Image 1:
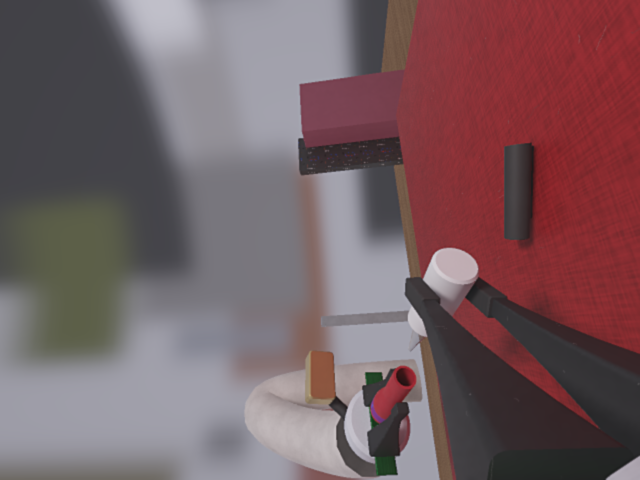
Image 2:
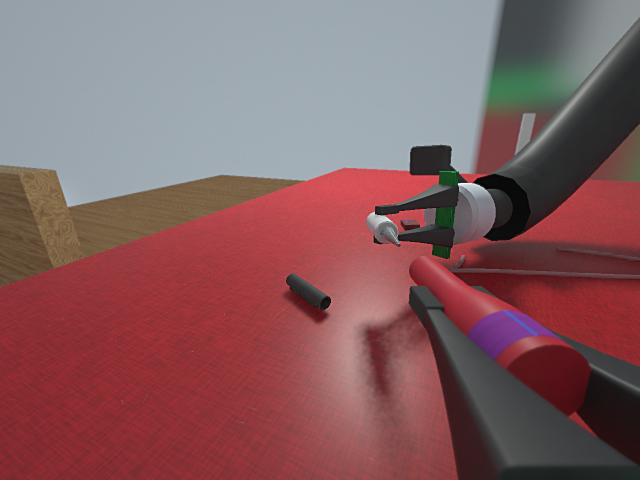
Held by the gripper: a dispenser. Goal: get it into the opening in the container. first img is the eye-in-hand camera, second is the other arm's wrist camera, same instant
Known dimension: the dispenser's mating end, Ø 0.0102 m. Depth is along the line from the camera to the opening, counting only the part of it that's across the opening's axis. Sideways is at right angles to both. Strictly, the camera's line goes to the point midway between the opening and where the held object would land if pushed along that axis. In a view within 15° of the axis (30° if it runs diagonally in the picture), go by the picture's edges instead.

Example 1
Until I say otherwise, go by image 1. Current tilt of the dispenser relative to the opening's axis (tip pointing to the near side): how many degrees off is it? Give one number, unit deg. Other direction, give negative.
-1
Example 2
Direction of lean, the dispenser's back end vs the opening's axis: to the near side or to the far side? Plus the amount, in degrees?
near side, 1 degree
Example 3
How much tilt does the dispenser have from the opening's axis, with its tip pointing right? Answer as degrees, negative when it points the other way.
1
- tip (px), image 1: (410, 349)
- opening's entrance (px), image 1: (405, 377)
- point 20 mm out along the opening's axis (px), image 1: (412, 366)
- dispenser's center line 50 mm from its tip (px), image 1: (433, 306)
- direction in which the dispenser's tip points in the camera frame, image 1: [0.00, 0.67, 0.74]
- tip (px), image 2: (399, 245)
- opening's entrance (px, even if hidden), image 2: (423, 269)
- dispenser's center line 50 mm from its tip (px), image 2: (383, 228)
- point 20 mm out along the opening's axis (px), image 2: (412, 258)
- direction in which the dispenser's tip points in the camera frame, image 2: [0.00, 0.24, -0.97]
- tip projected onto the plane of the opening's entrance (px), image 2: (416, 262)
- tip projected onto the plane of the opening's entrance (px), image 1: (397, 371)
